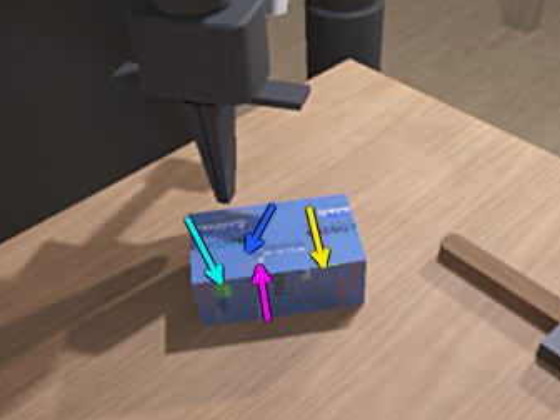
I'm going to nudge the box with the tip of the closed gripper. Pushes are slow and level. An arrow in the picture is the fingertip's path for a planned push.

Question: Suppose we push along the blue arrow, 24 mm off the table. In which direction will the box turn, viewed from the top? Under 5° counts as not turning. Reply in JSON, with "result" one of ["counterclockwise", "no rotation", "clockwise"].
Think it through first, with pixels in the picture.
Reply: The push goes from (272, 206) to (248, 250).
In the picture, it goes mostly down.
The center of mass is at (275, 258).
The push's line passes left of the center of mass.
Pushing down, left of the center of mass, turns it counterclockwise.
Answer: {"result": "counterclockwise"}
